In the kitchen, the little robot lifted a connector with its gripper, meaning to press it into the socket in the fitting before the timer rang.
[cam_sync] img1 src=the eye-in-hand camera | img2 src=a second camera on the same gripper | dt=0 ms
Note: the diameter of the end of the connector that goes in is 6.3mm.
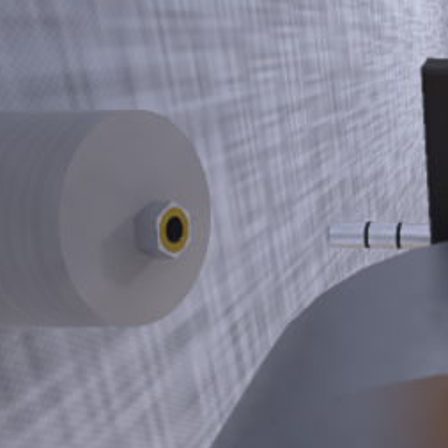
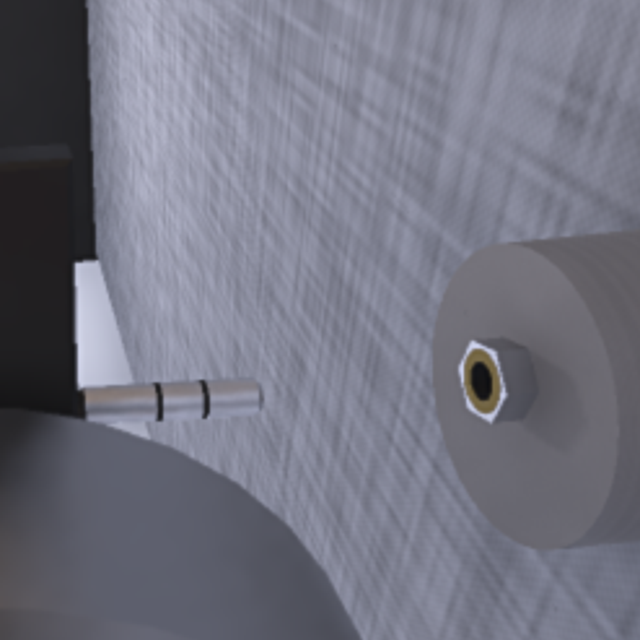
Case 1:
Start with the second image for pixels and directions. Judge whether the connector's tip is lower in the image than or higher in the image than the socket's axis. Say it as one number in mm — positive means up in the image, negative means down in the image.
1.2
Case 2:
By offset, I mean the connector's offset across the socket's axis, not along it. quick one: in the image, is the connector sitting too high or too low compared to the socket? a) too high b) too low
a
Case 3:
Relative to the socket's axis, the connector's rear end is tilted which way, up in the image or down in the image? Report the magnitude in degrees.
2° up
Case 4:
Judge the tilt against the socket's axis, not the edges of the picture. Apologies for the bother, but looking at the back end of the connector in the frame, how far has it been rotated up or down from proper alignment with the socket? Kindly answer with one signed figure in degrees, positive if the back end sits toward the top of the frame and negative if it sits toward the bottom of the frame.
+2°
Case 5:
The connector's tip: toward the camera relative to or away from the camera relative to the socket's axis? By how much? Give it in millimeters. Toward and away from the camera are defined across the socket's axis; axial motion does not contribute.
0.9 mm toward
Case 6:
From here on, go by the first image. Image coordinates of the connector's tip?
(329, 234)
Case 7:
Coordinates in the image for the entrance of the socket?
(174, 229)
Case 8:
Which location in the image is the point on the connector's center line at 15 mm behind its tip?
(392, 235)
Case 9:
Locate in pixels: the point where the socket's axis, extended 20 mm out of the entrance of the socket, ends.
(258, 229)
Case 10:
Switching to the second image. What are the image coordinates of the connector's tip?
(259, 395)
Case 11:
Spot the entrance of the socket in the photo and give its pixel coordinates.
(481, 381)
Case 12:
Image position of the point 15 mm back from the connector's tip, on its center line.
(169, 401)
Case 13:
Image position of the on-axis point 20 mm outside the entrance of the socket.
(360, 393)
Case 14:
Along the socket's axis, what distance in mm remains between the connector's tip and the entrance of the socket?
36.9 mm
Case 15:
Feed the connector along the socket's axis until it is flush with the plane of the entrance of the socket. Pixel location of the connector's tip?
(483, 373)
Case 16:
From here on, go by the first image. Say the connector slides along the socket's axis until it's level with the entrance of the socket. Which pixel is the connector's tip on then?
(175, 235)
